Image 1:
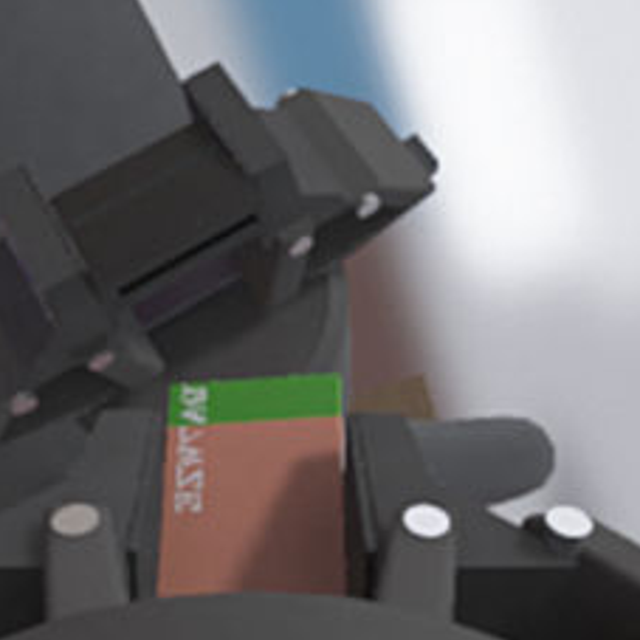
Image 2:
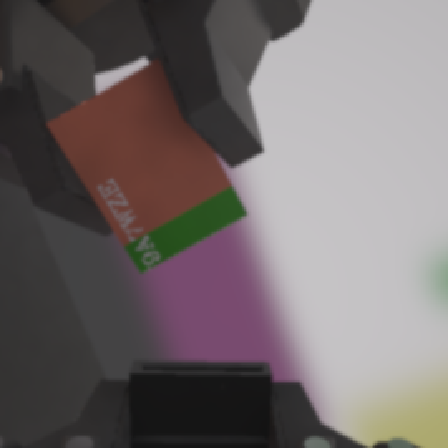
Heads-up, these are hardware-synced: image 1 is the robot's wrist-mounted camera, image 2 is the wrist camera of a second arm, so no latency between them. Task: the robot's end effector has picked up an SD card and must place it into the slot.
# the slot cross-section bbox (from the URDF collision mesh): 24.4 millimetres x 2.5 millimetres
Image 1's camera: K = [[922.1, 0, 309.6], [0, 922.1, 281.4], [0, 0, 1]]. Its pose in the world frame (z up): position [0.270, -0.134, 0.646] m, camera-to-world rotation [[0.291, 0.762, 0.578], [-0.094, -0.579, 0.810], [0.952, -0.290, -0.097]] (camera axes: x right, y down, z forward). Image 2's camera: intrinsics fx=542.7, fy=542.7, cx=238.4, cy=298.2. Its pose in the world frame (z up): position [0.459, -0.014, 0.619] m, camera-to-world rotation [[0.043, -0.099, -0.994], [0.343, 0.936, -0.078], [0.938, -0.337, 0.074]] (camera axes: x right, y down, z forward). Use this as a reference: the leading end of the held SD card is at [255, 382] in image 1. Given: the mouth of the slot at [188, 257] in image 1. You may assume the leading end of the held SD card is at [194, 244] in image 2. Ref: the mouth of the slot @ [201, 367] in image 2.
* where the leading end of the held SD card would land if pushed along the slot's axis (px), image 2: [192, 366]
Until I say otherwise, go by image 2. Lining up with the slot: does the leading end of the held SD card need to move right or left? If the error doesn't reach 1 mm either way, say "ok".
right
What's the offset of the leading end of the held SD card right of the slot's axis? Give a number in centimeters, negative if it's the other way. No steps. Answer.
-0.2
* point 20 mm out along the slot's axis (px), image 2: [203, 273]
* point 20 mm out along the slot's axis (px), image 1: [249, 347]
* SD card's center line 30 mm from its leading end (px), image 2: [111, 100]
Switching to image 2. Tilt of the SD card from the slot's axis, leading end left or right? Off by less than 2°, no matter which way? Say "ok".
right
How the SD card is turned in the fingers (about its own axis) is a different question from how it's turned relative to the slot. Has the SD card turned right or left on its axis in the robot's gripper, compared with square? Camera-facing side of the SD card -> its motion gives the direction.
right
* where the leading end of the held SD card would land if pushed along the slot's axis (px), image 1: [176, 261]
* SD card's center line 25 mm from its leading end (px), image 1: [252, 560]
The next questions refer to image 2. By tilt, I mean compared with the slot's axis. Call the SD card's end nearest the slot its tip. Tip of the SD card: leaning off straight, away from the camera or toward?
Away
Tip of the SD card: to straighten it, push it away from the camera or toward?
Toward
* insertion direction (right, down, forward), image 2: [-0.04, 0.97, 0.26]
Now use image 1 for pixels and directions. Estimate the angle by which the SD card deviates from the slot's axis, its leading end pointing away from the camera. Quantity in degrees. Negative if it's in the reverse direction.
0
